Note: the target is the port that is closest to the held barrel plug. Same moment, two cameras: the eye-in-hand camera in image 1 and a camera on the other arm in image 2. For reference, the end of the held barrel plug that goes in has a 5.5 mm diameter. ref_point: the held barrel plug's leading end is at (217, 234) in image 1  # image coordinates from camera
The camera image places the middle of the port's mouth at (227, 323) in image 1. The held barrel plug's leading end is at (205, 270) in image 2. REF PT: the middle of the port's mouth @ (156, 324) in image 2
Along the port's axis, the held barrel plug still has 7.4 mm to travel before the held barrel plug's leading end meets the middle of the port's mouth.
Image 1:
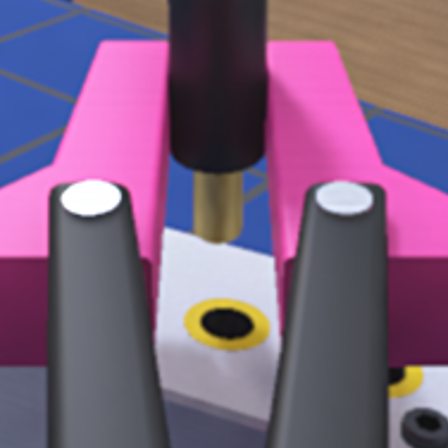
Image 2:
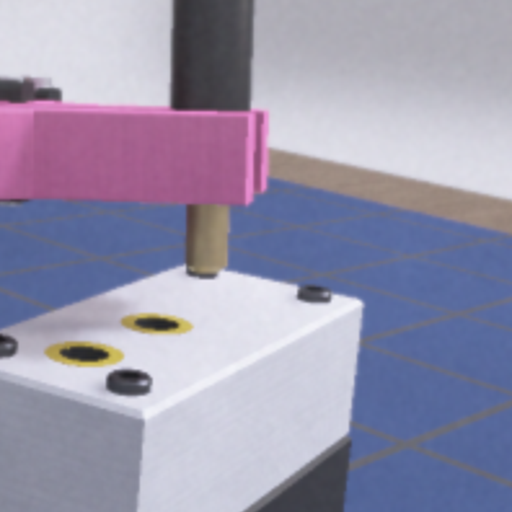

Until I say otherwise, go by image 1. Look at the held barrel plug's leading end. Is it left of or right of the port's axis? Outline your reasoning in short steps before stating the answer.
Tip at (217, 234), port at (227, 323)
Gap along the axis ≈ 7.4 mm
Pushed straight in, it lands at (212, 293)
Its miss has a component of 17.9 px left
Scale that way ≈ 8.99 px/mm
Offset = 17.9 / 8.99 = 2.0 mm
Answer: left
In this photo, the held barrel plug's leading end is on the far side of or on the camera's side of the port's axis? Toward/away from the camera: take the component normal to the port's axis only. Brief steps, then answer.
Image 1: tip at (217, 234), port at (227, 323)
Image 2: tip at (205, 270), port at (156, 324)
Let g be the gap along the axis, d the offset away from image 1's camera, and s the offset to the right in image 1
s ≈ -2.0 mm
In image 1 it looks 9.2 mm out along the axis: 0.83 g + 0.56 d + 0.01 s = 9.2
In image 2 it looks 5.8 mm across the axis (right is positive): 0.97 d - 0.22 s = 5.8
Solving: g = 7.4 mm, d = 5.5 mm
Answer: far side
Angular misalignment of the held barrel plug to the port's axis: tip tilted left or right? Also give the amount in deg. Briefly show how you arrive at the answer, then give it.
Tip at (217, 234)
20 mm back along its center line: (217, 74)
If it were straight, that would be at (234, 69)
The difference has a component of 15.5 px left
At about 9.38 px/mm, that's 15.5 / 9.38 = 1.7 mm
Its back end leans asin(1.7 / 20) = 5° that way, so its tip points right
Answer: 5° right
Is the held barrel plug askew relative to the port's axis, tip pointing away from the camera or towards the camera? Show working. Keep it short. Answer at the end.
If it were straight, the held barrel plug would be seen about 60° from end-on
It's seen about 55° from end-on
Its back end leans 60 - 55 = 5° towards the camera, so its tip points away from the camera
Answer: away
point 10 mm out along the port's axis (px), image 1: (235, 242)
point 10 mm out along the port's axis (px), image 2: (162, 249)
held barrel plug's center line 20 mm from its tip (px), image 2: (210, 116)
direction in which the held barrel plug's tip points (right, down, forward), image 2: [-0.03, 0.99, 0.11]
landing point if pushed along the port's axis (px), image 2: (201, 325)
